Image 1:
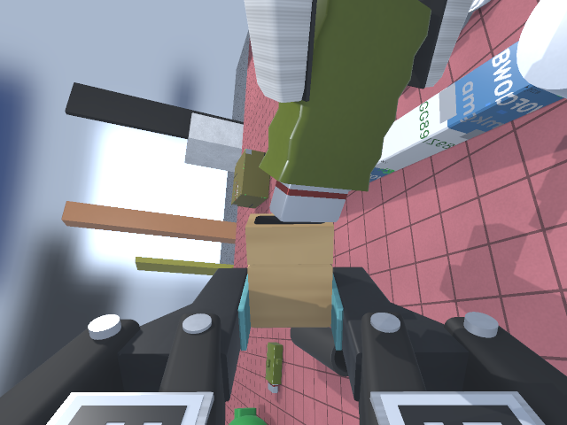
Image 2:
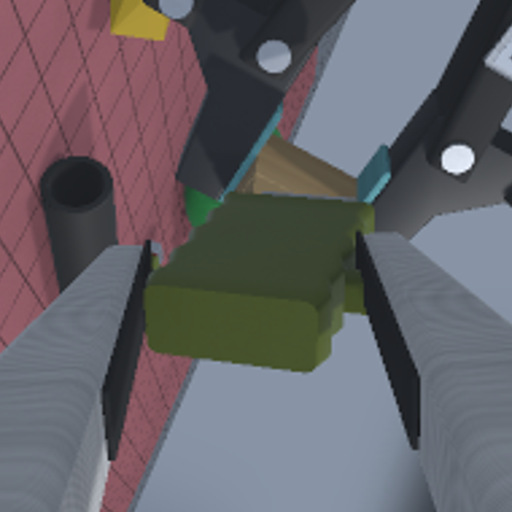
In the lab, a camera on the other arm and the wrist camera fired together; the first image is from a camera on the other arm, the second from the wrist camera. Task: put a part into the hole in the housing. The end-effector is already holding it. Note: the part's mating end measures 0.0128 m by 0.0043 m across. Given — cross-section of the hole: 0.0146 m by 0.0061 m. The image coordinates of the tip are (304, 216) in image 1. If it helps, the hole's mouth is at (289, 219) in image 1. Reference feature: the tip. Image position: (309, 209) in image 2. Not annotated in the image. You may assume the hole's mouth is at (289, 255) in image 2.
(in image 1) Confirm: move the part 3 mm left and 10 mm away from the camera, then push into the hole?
Not yet. Tilt the part's tail end 16° left and 3° away from the camera, pivoting on its tip. Roll it 32° clockwise, as seen from its tail end. Then make that move, and push it straight in.
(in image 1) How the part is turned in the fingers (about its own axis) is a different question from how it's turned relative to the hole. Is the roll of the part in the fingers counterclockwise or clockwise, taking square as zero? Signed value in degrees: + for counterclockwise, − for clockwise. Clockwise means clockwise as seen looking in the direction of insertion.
-2
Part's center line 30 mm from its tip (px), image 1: (362, 31)
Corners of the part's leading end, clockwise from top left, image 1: (269, 210), (323, 212), (336, 222), (281, 221)
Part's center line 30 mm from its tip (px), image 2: (244, 305)
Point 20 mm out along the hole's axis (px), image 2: (283, 346)
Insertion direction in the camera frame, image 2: [0.10, -0.57, 0.81]
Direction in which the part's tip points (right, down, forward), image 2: [0.31, -0.39, 0.87]
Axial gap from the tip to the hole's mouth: 4 mm
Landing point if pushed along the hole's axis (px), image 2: (310, 195)
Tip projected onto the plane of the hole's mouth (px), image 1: (304, 236)
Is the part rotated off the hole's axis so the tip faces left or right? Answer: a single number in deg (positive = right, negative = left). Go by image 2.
12
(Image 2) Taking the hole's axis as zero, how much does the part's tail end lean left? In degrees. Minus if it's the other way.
12
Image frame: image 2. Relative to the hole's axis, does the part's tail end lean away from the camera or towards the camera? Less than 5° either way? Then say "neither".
Towards
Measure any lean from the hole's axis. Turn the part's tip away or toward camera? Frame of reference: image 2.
toward
